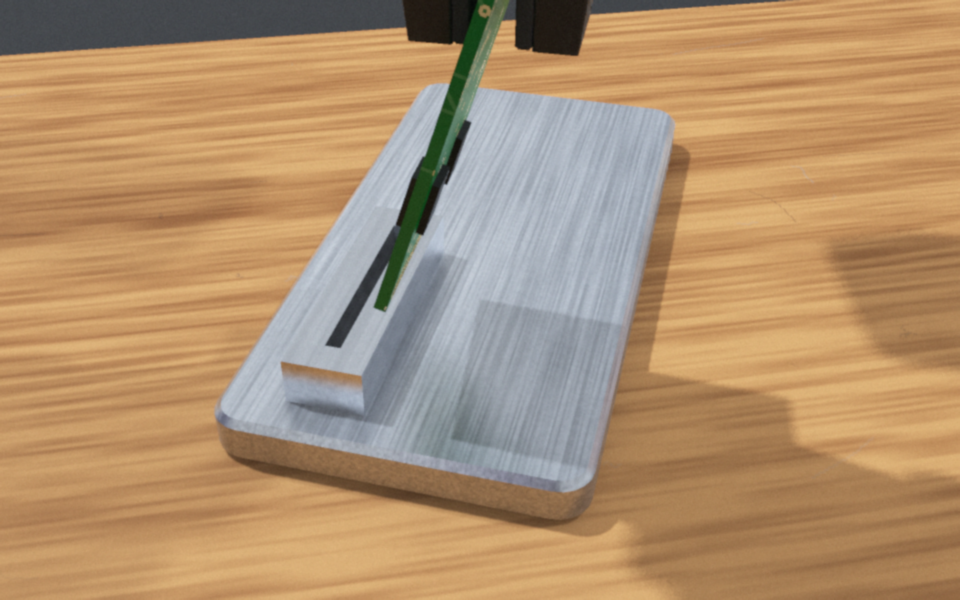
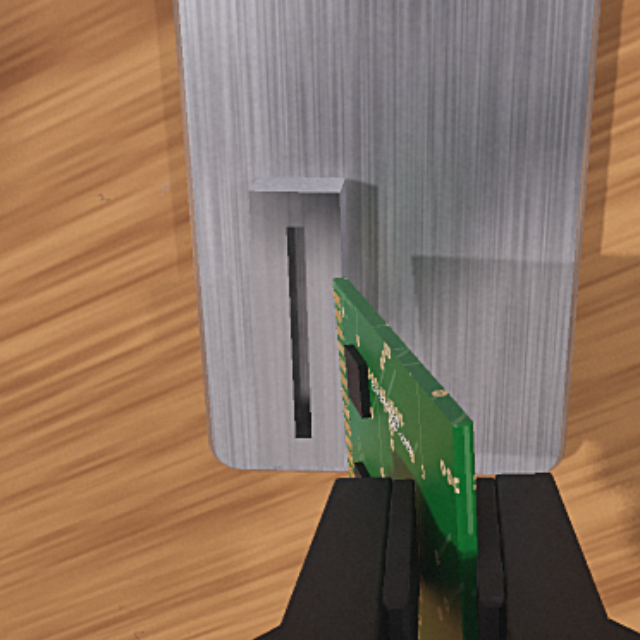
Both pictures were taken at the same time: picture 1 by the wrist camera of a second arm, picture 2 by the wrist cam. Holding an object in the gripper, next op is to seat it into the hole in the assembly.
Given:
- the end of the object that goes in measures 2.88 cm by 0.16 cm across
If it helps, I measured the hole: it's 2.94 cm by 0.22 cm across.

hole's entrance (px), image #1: [369, 282]
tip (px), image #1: [406, 253]
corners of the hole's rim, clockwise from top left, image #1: [393, 225], [407, 227], [340, 348], [324, 345]
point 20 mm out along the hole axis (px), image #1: [360, 159]
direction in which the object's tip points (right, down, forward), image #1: [-0.32, 0.77, 0.55]
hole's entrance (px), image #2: [299, 337]
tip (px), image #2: [348, 392]
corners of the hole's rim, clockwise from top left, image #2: [286, 226], [304, 227], [311, 438], [295, 437]
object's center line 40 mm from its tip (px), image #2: [446, 554]
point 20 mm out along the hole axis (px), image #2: [275, 410]
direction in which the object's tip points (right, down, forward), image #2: [-0.28, -0.27, 0.92]
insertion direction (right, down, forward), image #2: [0.01, -0.39, 0.92]
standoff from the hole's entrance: 8.5 mm
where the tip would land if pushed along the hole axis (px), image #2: [354, 362]
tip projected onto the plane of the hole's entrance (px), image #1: [408, 303]
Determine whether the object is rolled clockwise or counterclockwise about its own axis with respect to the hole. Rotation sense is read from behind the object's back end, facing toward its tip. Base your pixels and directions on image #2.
counterclockwise
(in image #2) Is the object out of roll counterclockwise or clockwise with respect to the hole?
counterclockwise
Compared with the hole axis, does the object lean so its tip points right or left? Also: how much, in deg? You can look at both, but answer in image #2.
left, 15°
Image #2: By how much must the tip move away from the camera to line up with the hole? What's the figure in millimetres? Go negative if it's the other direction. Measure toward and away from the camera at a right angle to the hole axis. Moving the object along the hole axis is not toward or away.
-1.5
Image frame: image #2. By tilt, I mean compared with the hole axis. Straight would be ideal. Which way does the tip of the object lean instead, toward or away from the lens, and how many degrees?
Away from the lens, 11°
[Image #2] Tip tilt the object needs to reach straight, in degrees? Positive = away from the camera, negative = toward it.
-11°
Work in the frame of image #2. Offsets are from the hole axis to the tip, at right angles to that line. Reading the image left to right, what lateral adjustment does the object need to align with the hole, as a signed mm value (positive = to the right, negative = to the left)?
-7.6 mm
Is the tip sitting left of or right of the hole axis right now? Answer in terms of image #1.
right
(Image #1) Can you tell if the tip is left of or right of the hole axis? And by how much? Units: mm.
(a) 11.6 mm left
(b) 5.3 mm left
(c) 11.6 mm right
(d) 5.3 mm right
d
